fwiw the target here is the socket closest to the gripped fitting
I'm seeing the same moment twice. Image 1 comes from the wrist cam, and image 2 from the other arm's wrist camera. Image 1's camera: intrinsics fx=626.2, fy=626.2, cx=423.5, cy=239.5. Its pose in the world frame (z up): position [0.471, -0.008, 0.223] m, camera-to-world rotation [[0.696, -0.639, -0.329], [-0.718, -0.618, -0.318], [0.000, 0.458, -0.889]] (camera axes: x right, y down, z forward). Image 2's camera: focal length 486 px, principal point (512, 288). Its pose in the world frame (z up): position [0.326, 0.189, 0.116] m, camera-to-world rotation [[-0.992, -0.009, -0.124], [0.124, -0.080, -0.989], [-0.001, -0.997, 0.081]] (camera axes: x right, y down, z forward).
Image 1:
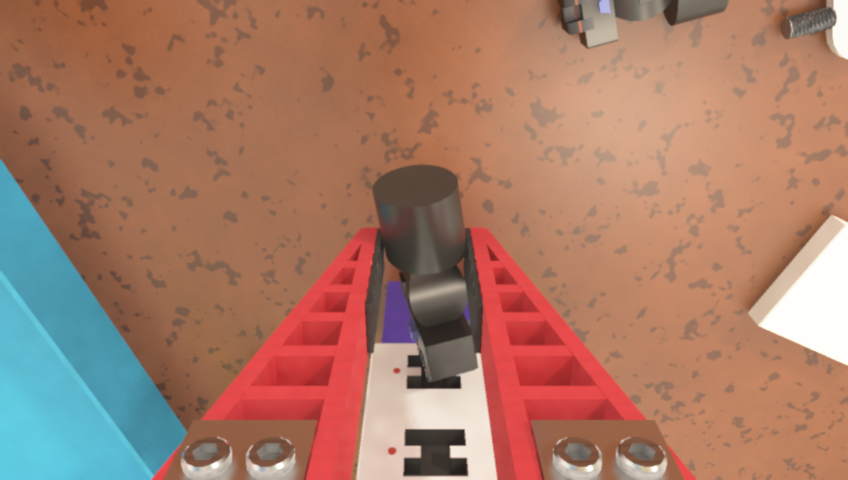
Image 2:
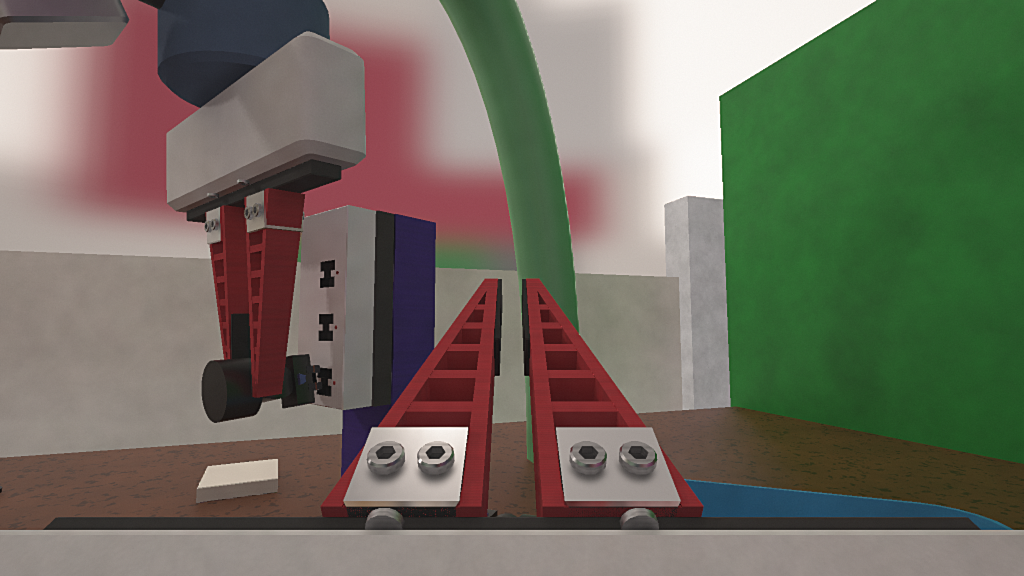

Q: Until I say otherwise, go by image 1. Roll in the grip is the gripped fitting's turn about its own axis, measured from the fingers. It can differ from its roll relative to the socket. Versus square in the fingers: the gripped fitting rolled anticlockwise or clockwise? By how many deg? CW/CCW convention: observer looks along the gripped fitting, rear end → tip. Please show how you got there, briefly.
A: Across its tip, its midline runs from (424, 368) to (468, 357)
Square in the fingers, that would run from (423, 365) to (468, 359)
So it's rolled about 12° anticlockwise
Answer: anticlockwise, 12°

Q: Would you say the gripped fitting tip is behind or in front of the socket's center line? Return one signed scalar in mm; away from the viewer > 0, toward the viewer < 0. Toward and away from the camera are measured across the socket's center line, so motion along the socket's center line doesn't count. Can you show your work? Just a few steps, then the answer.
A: Image 1: tip at (446, 362), socket at (433, 371)
Image 2: tip at (313, 378), socket at (324, 381)
Let g be the gap along the axis, d the offset away from image 1's camera, and s the offset to the right in image 1
s ≈ 3.4 mm
In image 1 it looks 2.3 mm out along the axis: 0.78 g + 0.63 d - 0.01 s = 2.3
In image 2 it looks -2.1 mm across the axis (down is positive): 0.99 d - 0.15 s = -2.1
Solving: g = 4.3 mm, d = -1.6 mm
Answer: -1.6

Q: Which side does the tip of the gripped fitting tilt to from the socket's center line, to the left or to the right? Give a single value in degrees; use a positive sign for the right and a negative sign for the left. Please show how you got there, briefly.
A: Tip at (446, 362)
50 mm back along its center line: (416, 192)
If it were straight, that would be at (449, 191)
The difference has a component of 33.8 px to the left
At about 4.27 px/mm, that's 33.8 / 4.27 = 7.9 mm
Its rear end leans asin(7.9 / 50) = 9° that way, so its tip points to the right
Answer: 9

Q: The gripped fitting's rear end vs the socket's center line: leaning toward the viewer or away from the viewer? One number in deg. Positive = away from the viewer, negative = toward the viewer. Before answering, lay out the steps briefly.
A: If it were straight, the gripped fitting would be seen about 52° from end-on
It's seen about 53° from end-on
Its rear end leans 53 - 52 = 1° away from the viewer, so its tip points toward the viewer
Answer: 1

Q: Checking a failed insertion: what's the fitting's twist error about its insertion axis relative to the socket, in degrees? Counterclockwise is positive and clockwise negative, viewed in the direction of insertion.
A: 12°
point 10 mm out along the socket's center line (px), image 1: (433, 341)
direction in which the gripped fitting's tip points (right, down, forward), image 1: [0.16, 0.88, 0.44]
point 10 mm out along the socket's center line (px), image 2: (306, 383)
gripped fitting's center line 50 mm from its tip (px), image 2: (218, 390)
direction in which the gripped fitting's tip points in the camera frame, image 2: [0.50, 0.05, 0.87]
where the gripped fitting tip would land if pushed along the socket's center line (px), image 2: (321, 378)
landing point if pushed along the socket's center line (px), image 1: (446, 375)
